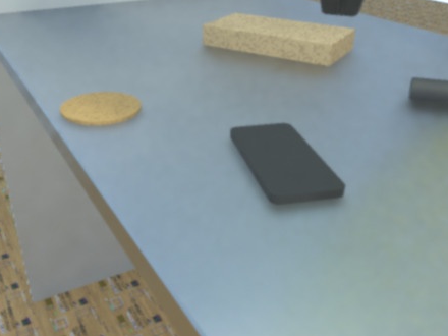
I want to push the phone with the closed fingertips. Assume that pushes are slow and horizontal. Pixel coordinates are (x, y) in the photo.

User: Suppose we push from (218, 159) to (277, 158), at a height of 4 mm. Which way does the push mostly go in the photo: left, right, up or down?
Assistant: right

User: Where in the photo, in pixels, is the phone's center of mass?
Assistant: (281, 158)

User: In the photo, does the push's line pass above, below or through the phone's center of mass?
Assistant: Through it

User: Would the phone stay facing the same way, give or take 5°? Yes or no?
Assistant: Yes
